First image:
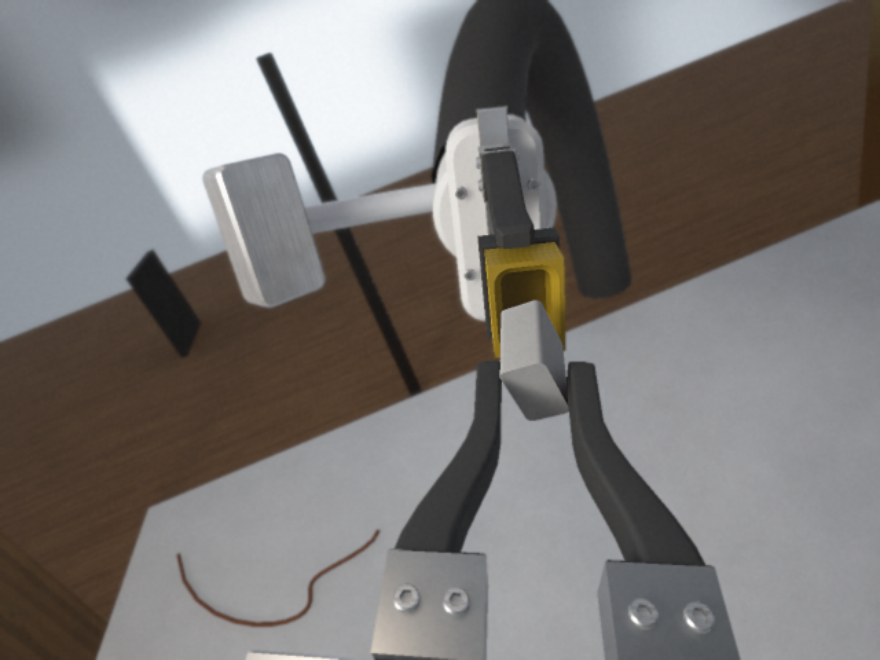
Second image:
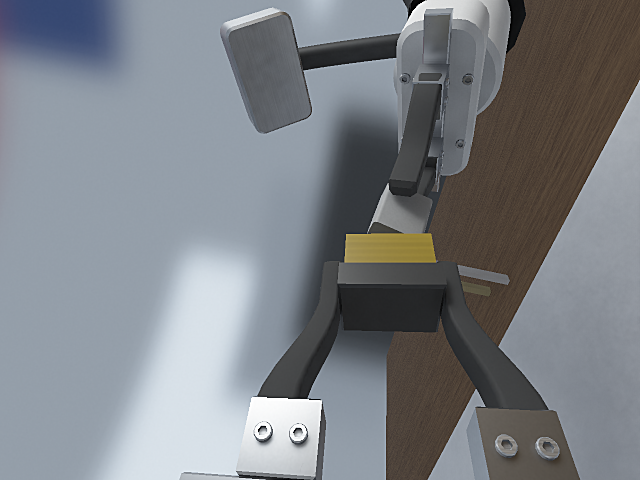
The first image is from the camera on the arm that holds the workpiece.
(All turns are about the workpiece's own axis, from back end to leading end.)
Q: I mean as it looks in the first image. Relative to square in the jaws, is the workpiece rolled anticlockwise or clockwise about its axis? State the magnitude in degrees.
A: 23° anticlockwise
